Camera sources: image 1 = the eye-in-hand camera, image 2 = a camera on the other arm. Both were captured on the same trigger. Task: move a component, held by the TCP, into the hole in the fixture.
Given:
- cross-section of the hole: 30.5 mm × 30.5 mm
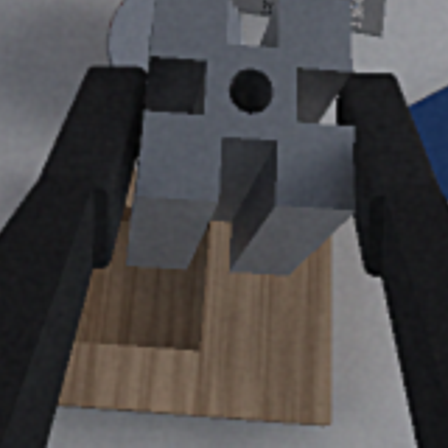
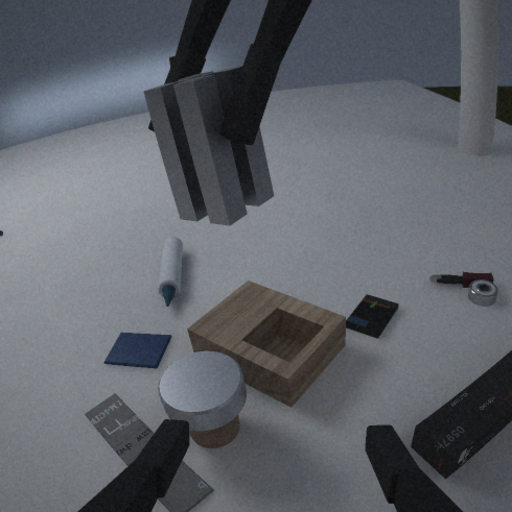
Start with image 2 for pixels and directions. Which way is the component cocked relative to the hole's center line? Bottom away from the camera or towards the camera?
Towards
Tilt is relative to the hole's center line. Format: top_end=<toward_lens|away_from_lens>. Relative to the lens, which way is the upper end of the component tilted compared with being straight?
top_end=away_from_lens
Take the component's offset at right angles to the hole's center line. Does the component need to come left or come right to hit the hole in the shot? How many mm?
Right, 18 mm
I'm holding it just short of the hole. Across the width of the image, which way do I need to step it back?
To the right.
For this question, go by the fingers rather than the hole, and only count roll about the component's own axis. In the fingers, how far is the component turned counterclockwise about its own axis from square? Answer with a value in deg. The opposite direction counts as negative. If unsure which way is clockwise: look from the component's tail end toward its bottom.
-1
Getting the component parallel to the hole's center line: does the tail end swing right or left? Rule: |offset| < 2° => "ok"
Right
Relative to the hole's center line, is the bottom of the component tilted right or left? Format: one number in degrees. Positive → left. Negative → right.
-5
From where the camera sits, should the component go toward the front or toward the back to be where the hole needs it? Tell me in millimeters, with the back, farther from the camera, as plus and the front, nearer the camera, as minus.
-7 mm
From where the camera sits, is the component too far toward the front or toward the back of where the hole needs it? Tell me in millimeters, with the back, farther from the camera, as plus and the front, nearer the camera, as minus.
+7 mm
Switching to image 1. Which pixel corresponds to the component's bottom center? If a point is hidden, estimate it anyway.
(212, 183)
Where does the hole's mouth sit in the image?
(144, 274)
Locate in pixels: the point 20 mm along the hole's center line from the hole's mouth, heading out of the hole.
(138, 261)
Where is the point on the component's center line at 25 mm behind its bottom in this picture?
(226, 150)
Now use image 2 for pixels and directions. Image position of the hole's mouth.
(283, 333)
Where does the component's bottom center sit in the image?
(227, 207)
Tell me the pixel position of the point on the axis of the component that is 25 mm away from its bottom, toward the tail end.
(213, 153)
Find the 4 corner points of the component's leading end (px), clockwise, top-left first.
(180, 219), (224, 192), (274, 196), (229, 226)
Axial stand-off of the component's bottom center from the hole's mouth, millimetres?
71 mm
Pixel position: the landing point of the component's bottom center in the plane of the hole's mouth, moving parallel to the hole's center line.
(247, 329)
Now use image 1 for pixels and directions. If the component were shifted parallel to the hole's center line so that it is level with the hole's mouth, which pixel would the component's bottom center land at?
(217, 247)
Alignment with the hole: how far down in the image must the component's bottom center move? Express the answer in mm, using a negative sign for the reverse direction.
6
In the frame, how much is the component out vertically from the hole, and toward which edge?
6 mm, toward the top edge
